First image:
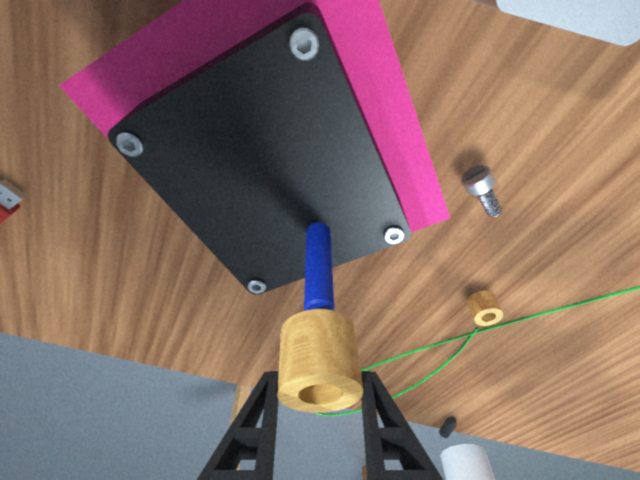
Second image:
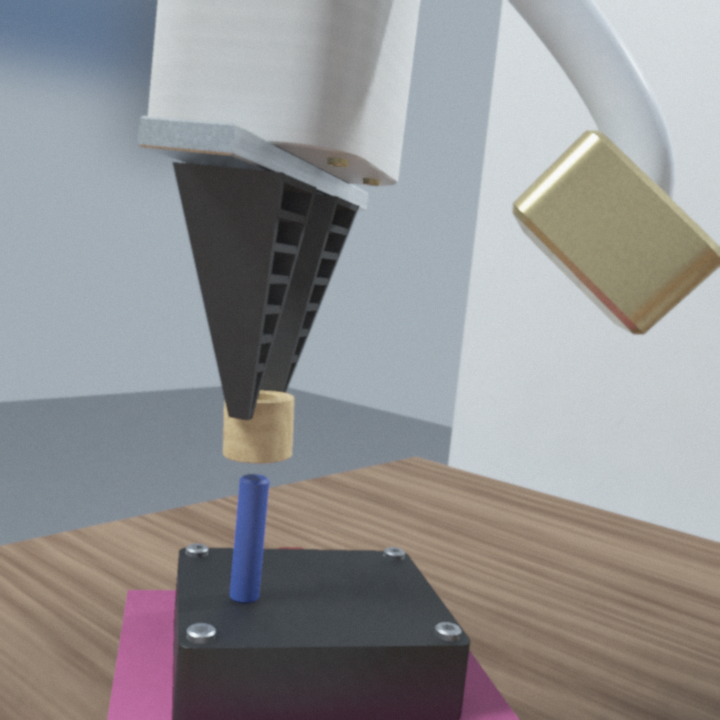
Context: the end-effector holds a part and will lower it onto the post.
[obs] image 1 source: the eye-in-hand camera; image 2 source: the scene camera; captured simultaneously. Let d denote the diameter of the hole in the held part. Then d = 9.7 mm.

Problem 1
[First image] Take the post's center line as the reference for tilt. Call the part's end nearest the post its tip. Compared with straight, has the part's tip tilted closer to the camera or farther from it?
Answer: Closer to the camera.
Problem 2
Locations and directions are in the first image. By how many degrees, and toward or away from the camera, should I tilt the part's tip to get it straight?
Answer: 3 degrees, away from the camera.
